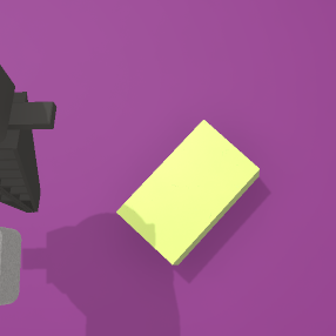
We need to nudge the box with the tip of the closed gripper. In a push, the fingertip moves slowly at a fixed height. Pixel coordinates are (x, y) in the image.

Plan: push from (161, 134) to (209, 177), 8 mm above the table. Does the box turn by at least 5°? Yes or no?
Yes
